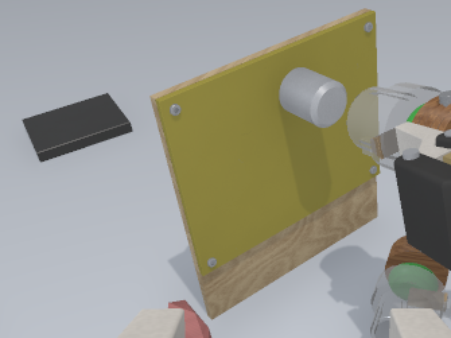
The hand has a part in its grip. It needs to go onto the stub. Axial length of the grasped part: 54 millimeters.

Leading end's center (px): [373, 118]
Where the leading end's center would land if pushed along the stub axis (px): [334, 101]

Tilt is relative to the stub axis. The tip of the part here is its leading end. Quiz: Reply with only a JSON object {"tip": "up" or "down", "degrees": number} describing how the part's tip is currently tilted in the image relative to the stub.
{"tip": "down", "degrees": 5}
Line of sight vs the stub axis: 47°
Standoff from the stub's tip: 23 mm

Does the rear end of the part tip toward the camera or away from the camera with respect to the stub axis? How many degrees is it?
14° toward

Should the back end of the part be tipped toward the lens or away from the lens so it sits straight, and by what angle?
Away from the lens, 14°
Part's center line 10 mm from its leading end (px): [388, 123]
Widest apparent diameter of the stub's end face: 40 px
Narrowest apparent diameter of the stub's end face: 27 px
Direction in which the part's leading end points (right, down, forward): [-0.48, -0.28, 0.83]
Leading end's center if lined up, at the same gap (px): [370, 124]
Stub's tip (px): [332, 106]
